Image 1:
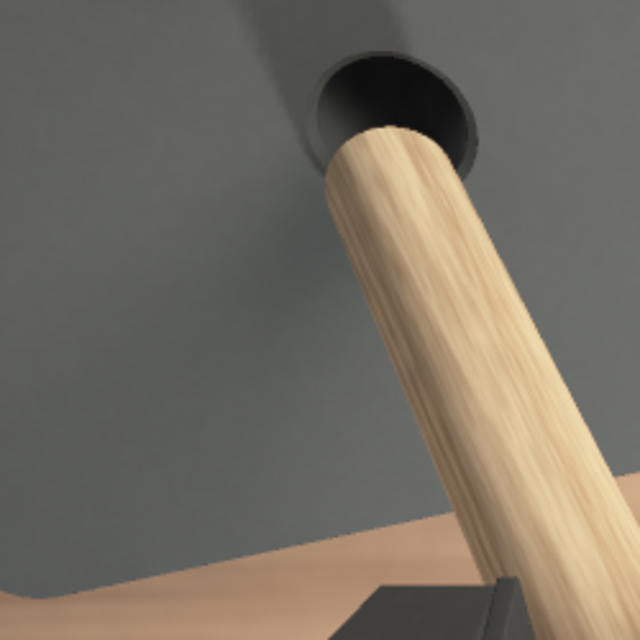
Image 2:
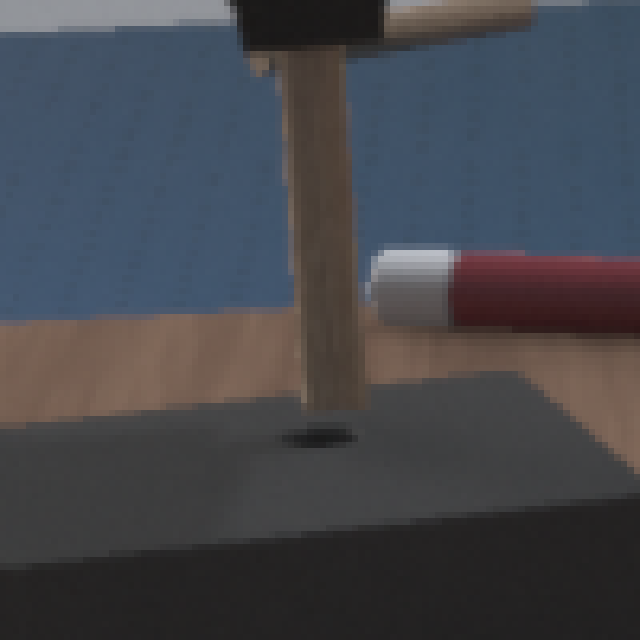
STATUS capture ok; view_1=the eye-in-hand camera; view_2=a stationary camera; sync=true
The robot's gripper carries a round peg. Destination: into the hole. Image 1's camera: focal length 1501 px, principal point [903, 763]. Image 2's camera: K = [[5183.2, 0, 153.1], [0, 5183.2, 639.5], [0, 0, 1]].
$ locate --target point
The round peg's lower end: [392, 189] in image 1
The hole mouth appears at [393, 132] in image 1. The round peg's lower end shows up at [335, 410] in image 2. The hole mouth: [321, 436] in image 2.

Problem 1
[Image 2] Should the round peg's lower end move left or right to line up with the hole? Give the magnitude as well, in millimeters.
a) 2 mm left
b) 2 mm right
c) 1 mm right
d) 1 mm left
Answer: a
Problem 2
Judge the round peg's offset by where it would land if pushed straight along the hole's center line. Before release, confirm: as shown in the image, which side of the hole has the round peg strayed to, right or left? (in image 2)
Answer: Right
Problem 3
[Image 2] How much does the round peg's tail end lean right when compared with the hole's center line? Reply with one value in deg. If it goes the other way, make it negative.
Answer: -1
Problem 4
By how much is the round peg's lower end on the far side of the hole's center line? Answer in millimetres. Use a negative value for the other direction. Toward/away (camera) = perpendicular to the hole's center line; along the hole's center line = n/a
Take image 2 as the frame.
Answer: 0
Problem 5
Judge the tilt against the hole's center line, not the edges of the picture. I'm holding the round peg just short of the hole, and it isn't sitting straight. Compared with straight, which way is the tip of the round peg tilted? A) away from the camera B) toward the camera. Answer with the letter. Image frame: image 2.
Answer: B
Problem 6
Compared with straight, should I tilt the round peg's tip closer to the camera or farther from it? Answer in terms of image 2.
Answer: Farther from the camera.
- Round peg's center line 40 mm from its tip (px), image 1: [574, 582]
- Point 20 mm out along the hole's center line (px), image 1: [391, 307]
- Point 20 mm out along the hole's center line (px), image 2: [312, 286]
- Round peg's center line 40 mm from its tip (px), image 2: [313, 101]
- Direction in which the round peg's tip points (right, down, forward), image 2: [0.07, 1.00, 0.06]
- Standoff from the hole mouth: 3 mm
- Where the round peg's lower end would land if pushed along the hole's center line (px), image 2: [337, 436]
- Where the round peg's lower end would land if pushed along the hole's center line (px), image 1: [392, 161]
